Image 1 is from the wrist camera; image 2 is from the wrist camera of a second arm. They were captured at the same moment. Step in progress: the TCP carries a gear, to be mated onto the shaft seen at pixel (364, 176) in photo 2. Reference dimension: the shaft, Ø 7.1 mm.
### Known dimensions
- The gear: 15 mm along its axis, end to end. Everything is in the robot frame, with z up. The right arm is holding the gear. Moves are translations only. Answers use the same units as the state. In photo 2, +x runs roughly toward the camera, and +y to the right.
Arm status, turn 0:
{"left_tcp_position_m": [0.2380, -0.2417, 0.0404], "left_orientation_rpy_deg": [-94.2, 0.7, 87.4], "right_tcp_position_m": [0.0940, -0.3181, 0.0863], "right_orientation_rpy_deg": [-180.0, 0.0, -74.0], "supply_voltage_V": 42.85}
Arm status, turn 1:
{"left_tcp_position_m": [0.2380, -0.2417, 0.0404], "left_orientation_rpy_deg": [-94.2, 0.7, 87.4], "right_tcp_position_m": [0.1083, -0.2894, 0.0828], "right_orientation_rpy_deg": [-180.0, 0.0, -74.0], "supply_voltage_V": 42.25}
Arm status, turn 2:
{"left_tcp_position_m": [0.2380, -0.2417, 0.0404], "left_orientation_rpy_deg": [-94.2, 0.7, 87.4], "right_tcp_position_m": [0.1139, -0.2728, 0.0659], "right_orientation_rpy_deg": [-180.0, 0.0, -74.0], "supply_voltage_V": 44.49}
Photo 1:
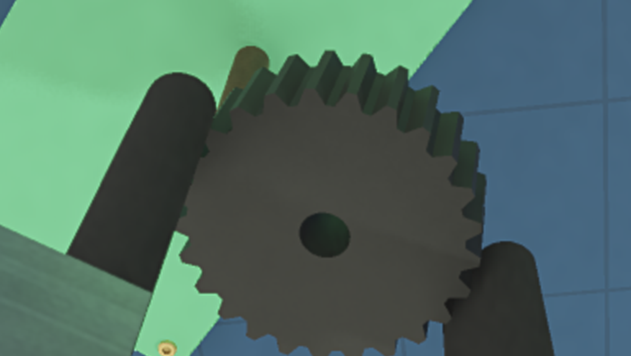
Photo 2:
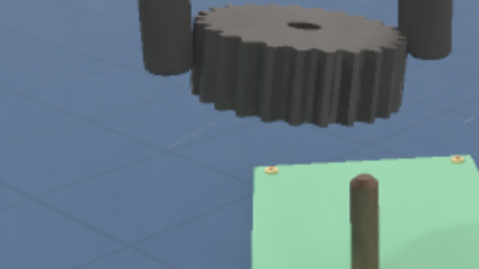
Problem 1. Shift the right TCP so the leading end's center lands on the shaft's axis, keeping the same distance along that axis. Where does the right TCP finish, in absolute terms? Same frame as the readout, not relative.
[0.0976, -0.2605, 0.0659]
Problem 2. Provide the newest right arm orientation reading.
[-180.0, 0.0, -74.0]
